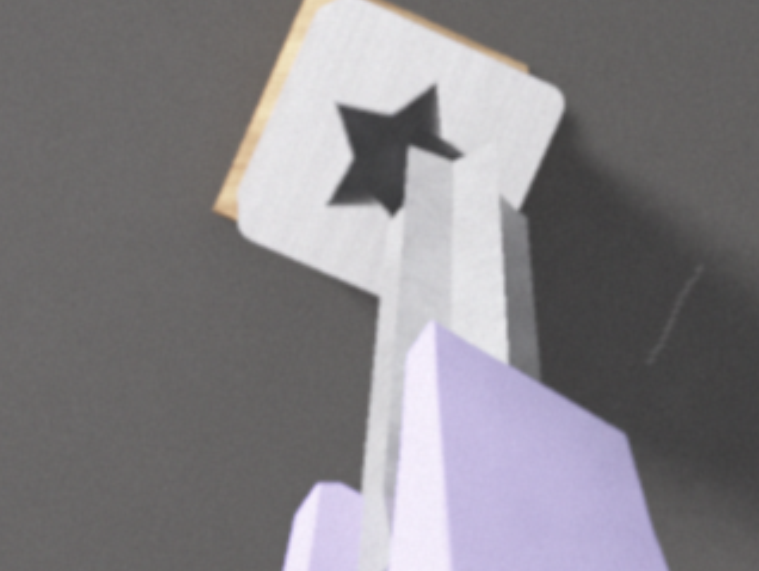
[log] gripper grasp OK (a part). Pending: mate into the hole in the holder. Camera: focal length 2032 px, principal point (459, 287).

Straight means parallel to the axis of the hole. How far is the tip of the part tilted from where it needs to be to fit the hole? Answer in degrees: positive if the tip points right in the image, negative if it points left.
+6°
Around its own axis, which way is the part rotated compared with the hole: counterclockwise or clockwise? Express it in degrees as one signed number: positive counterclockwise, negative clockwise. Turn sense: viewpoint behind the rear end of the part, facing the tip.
-8
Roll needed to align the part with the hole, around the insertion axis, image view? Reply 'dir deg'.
ccw 8
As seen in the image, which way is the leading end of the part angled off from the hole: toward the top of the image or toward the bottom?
top
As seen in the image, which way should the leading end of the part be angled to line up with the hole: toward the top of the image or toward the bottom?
bottom
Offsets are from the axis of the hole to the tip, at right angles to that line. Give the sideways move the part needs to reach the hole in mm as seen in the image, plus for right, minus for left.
-4.6 mm
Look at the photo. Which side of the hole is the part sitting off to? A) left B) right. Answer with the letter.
B
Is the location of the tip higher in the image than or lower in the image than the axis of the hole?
lower
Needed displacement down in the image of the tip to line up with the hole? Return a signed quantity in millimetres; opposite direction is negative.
-3.3
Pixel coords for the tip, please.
(455, 200)
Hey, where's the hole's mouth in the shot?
(402, 162)
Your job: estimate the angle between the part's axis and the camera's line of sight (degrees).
19
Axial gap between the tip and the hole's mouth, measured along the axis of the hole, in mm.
Can't tell exactly when looking along the axis: probably 0 to 22 mm. A look from the side would settle it.
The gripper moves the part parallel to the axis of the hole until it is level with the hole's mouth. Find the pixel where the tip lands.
(444, 193)
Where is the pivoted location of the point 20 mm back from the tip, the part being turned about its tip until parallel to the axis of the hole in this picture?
(479, 215)
